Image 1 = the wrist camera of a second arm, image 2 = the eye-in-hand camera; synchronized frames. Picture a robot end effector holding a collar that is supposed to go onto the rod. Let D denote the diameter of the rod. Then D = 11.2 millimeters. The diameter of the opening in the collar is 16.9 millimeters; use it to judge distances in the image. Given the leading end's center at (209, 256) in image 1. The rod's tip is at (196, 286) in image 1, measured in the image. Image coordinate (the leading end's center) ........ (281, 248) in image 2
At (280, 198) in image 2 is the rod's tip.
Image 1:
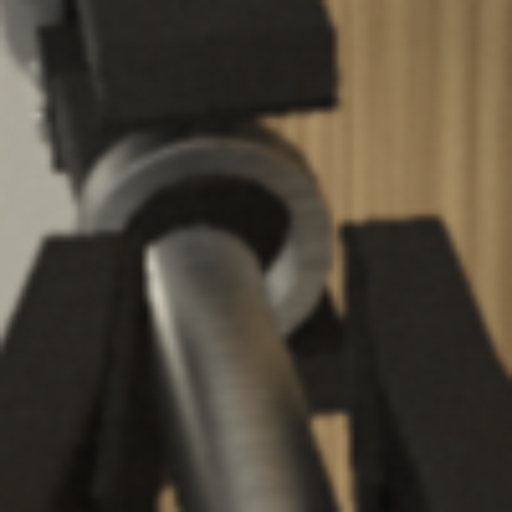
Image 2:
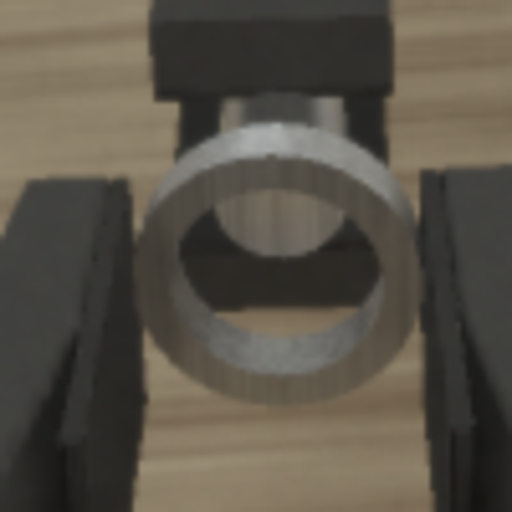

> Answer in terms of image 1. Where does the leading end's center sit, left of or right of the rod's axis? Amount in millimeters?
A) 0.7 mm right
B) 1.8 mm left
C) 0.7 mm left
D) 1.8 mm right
D
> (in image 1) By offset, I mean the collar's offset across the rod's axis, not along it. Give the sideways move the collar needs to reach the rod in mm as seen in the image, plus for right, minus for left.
-1.8 mm
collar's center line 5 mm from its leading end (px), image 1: (201, 228)
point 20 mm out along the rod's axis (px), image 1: (169, 187)
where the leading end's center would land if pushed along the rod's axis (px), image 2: (282, 217)
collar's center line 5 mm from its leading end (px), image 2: (277, 280)
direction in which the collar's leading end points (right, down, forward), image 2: [0.05, -0.40, 0.91]
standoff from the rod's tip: 5.3 mm
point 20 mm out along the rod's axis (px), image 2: (277, 324)
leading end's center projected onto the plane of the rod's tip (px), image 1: (217, 285)
